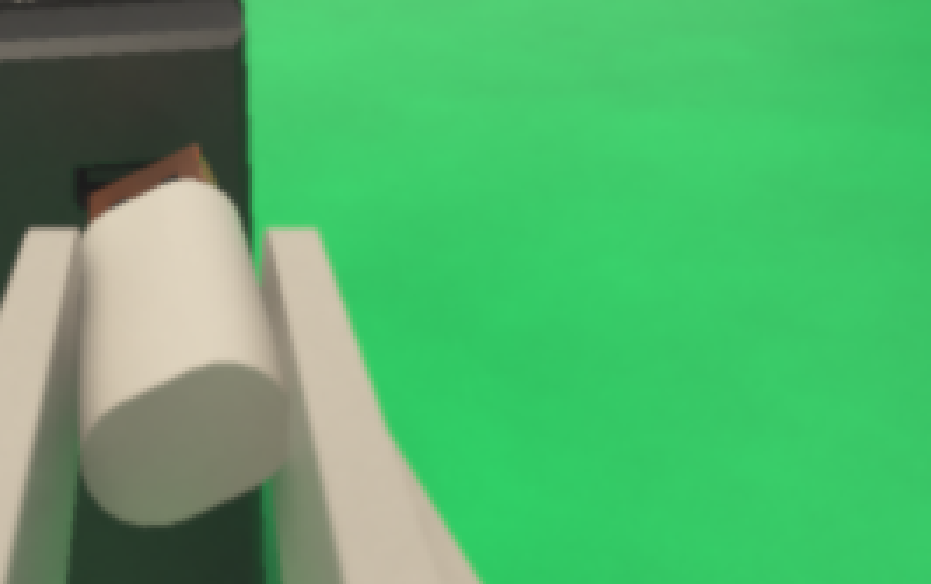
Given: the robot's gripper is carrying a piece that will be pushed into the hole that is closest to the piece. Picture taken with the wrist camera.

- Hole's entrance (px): (133, 184)
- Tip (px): (151, 187)
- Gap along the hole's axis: 8.4 mm
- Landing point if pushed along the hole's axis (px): (148, 156)
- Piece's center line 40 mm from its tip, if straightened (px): (173, 420)
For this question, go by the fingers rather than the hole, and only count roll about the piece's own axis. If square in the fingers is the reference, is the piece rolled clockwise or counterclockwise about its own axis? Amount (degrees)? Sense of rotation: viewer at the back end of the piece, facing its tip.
Counterclockwise, 26°
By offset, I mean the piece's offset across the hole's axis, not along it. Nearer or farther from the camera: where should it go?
farther
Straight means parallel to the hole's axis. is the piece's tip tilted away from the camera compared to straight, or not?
no
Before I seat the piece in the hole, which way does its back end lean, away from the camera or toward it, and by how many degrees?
Away from the camera, by 2 degrees.
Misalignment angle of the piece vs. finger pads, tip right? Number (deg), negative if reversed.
-4
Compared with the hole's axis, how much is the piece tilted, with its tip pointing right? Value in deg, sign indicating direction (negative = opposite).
-1
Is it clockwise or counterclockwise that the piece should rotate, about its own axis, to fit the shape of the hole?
Clockwise
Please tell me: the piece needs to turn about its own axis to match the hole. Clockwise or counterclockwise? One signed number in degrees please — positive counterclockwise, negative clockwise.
-24
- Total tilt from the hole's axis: 2°
